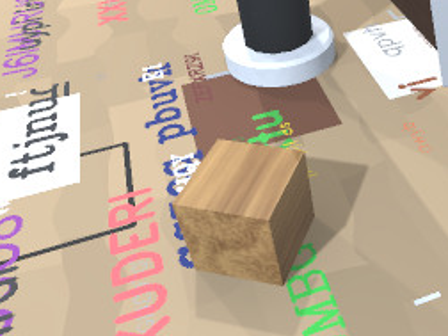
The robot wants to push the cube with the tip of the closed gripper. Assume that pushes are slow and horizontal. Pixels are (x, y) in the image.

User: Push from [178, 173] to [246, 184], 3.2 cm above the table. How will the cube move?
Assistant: It slides, and turns clockwise by about 20° (seen from above).
